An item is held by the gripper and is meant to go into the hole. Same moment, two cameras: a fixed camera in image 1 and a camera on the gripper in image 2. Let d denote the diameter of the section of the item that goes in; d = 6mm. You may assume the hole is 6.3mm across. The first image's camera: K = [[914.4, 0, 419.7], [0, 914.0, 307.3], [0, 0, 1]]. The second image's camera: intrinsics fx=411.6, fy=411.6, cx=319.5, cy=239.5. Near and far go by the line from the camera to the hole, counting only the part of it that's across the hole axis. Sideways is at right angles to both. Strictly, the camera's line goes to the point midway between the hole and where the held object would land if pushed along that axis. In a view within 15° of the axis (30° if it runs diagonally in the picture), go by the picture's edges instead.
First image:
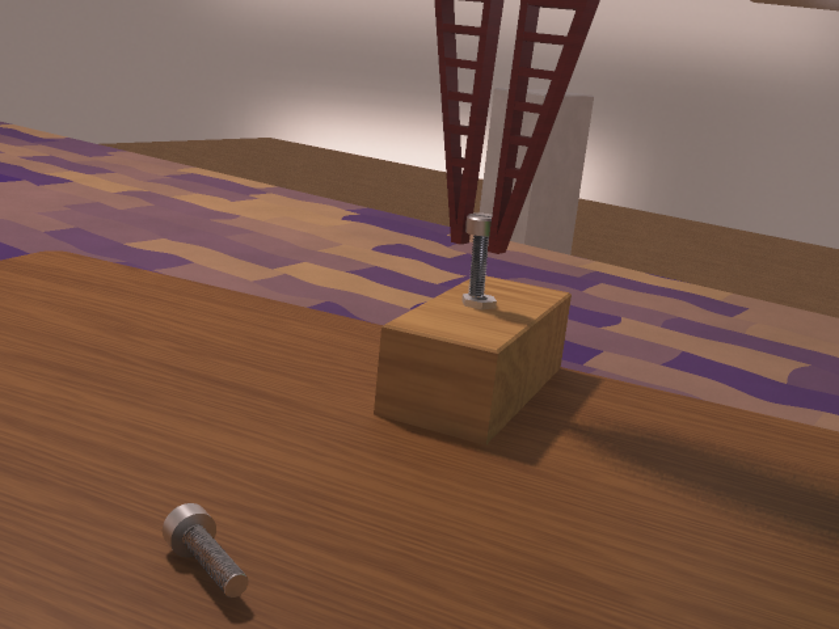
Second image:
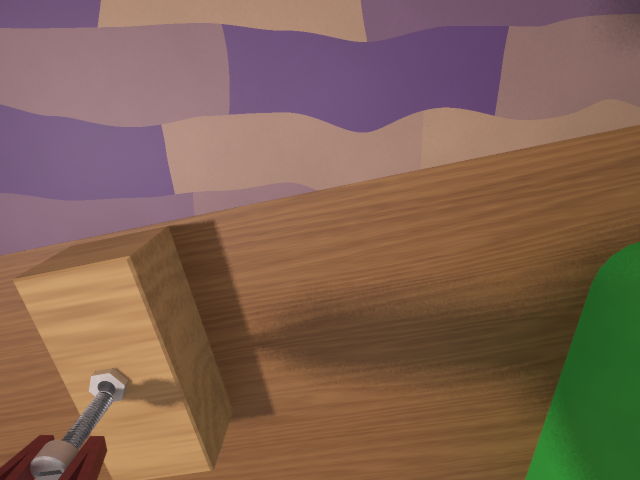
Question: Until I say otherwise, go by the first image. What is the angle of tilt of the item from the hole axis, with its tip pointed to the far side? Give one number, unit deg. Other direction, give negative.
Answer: +1

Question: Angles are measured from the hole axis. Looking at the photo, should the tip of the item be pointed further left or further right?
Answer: It should be pointed further left.

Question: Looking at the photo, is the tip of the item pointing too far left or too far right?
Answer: It's pointing too far right.

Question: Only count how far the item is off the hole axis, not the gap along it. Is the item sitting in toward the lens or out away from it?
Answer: in
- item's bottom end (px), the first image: [476, 295]
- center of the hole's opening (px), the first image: [479, 297]
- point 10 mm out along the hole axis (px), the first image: [482, 271]
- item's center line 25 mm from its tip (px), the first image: [481, 227]
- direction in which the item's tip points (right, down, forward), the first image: [-0.06, 0.95, 0.30]
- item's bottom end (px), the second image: [105, 397]
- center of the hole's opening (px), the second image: [106, 388]
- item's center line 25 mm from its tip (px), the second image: [58, 459]
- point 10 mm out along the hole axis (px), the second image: [90, 409]
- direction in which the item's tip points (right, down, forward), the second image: [0.05, -0.36, 0.93]
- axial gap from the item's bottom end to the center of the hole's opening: 1.4 mm
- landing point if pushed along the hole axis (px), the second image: [107, 394]
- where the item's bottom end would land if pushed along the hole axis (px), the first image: [475, 298]

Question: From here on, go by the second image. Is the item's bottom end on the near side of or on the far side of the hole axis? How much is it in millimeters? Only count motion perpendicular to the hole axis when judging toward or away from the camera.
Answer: far side, 2.0 mm

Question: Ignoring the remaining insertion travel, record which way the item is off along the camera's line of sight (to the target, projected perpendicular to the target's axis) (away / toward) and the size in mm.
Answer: Away, 2.0 mm
